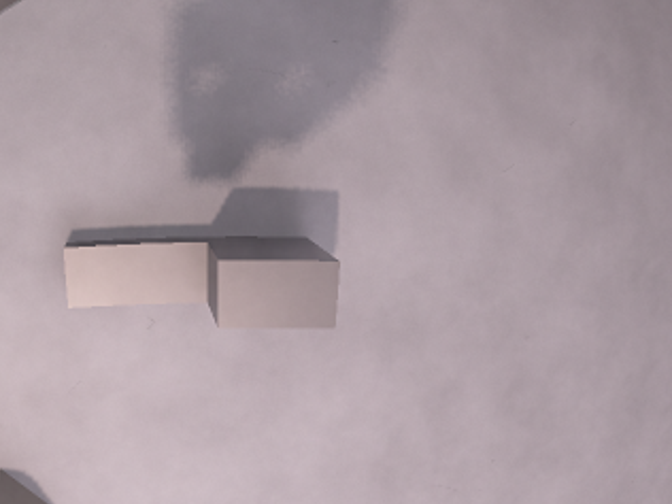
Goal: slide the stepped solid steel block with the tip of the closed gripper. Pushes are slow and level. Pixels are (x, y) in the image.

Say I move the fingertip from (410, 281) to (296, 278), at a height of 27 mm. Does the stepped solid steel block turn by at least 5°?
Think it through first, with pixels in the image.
In the image, it goes mostly left.
The center of mass is at (232, 276).
The push's line passes through the center of mass.
Pushing left, through the center of mass, slides it with almost no turn.
Answer: No
